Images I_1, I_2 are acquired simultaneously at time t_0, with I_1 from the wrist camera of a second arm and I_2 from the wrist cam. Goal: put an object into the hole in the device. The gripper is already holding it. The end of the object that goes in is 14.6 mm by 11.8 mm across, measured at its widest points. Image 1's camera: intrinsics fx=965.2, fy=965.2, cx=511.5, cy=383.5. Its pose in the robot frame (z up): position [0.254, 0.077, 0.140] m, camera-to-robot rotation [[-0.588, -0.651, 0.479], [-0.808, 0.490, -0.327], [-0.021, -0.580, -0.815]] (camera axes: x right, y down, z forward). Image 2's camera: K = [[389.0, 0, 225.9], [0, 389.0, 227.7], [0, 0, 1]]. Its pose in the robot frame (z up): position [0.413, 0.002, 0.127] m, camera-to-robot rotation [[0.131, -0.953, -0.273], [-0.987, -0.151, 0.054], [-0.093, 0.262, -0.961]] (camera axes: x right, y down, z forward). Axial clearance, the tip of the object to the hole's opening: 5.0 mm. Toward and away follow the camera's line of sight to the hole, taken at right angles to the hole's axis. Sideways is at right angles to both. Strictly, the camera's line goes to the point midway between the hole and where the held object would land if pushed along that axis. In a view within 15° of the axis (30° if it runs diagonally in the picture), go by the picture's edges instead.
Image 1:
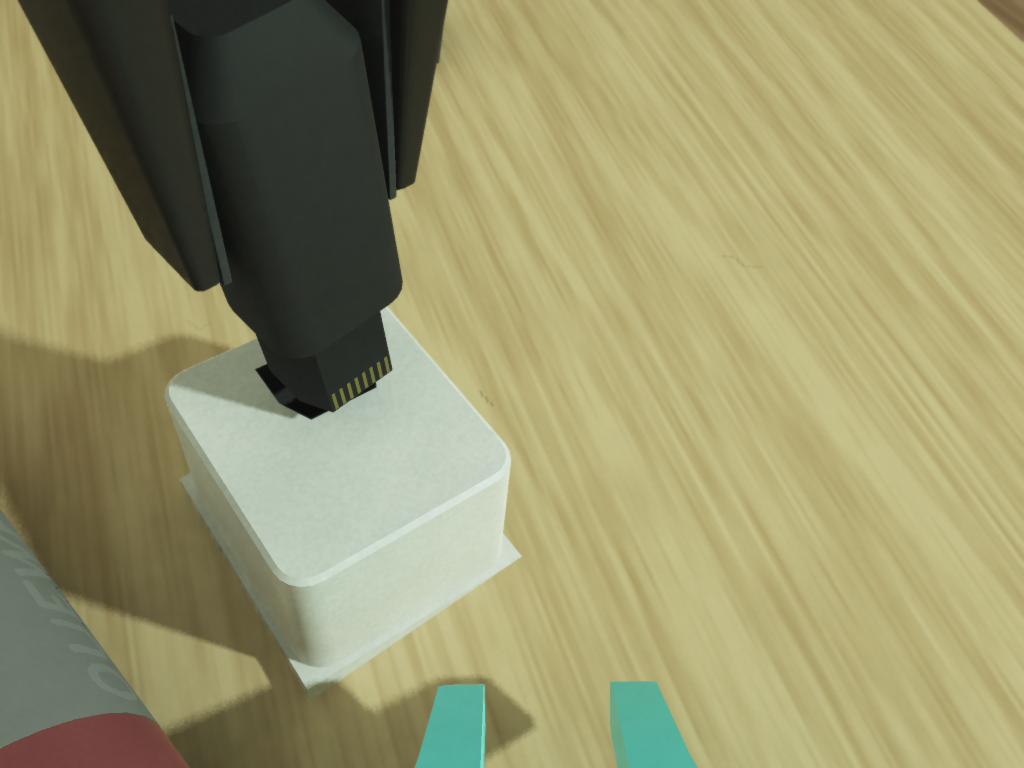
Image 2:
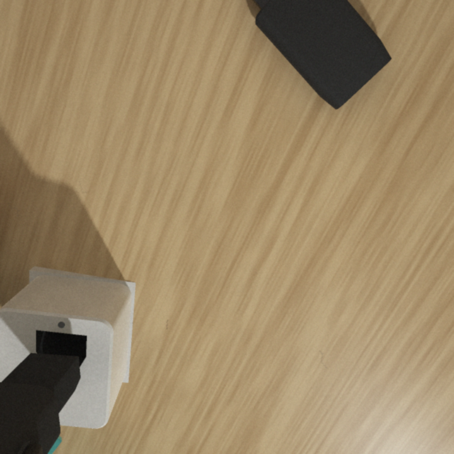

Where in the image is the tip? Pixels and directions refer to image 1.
[337, 366]
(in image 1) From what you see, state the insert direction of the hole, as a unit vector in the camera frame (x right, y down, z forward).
[-0.06, 0.63, 0.78]
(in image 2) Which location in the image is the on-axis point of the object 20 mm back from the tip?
[15, 422]
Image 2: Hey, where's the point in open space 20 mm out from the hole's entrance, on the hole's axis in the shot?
[30, 396]
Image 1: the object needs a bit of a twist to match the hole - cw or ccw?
cw
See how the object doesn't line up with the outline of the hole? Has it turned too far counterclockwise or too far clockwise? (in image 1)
counterclockwise
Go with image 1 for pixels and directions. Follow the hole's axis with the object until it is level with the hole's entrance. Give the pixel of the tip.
[340, 389]
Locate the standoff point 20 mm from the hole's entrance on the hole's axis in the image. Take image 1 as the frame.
[309, 276]
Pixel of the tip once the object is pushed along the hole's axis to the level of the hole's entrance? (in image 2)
[63, 361]
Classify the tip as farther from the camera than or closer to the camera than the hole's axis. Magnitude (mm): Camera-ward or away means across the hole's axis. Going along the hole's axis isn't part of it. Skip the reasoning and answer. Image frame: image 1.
Closer, 3.0 mm
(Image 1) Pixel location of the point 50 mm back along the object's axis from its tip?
[249, 62]
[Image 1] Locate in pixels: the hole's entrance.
[322, 374]
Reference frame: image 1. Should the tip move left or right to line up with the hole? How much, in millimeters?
Left, 2.2 mm
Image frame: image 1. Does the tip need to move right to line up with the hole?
No
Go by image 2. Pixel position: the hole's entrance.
[61, 350]
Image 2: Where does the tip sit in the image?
[57, 371]
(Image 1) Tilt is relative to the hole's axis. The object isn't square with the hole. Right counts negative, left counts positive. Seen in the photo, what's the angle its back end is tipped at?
6°
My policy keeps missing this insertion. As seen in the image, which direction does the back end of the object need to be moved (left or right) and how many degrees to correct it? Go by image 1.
Right, 6 degrees
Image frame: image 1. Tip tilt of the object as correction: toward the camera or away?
As correction, the tip should be tilted 3° toward the camera.
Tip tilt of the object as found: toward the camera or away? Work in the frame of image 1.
As found, the tip is tilted 3° away from the camera.
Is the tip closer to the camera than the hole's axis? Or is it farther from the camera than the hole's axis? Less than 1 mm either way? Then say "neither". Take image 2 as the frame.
Farther
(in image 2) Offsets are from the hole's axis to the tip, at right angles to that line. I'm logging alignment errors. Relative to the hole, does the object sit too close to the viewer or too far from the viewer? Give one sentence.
It sits too far from the viewer.
